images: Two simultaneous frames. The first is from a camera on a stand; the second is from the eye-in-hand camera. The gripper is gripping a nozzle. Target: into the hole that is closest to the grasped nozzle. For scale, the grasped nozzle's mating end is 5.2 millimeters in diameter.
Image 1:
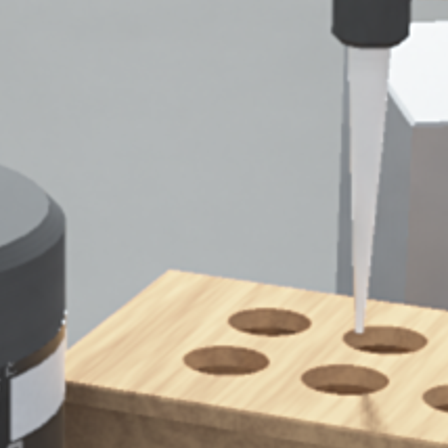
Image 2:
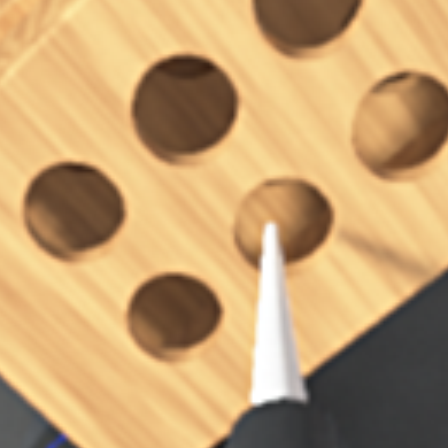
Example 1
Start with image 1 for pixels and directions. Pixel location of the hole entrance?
(344, 379)
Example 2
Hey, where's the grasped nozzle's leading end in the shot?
(359, 331)
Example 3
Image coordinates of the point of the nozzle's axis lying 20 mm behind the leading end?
(365, 172)
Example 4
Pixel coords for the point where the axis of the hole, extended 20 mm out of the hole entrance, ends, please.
(350, 222)
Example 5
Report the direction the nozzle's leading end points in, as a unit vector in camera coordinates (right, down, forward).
[-0.01, 0.96, 0.28]
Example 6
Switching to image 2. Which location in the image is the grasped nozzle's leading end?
(271, 229)
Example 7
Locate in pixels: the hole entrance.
(284, 228)
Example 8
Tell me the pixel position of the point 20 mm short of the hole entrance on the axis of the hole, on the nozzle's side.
(293, 334)
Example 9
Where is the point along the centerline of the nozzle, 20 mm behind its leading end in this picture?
(276, 337)
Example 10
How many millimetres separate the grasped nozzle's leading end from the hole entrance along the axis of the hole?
5 mm
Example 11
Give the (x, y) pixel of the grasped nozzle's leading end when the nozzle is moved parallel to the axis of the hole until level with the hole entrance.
(270, 202)
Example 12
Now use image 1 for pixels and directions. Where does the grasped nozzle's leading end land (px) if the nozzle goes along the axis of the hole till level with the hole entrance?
(357, 372)
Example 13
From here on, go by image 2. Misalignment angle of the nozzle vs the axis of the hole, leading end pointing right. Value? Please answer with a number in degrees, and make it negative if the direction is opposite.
0.8
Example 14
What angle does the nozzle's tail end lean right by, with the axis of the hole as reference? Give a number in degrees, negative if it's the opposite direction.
-0.8
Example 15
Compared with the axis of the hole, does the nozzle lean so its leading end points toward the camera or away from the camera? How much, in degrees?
0.7 deg away
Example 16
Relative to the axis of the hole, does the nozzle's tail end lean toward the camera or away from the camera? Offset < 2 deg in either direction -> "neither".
neither
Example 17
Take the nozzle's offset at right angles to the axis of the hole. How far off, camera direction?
3 mm too close to the camera.
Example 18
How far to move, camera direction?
3 mm away from the camera.
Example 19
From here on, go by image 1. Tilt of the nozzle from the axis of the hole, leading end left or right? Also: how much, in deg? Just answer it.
0.1 deg left
